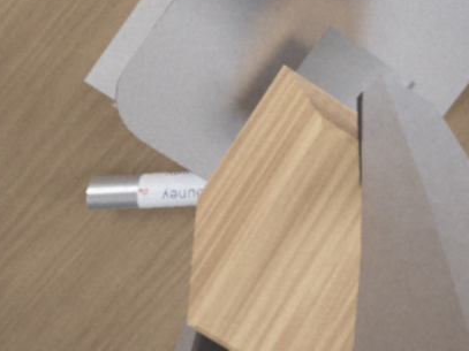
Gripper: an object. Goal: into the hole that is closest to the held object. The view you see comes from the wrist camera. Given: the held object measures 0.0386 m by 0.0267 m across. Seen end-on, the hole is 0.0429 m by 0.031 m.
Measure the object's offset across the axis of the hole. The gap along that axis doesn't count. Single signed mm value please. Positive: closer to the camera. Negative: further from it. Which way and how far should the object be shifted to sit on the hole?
3.5

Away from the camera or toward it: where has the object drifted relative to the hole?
Away from it

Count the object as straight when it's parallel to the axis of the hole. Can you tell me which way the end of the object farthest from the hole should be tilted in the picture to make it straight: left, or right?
Left

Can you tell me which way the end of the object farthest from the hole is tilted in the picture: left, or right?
Right

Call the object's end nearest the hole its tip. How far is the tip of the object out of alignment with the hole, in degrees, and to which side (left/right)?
9 degrees, left

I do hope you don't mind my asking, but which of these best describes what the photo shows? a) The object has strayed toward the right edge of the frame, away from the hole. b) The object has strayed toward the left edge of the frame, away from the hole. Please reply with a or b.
b

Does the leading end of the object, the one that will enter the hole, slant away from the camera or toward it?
away
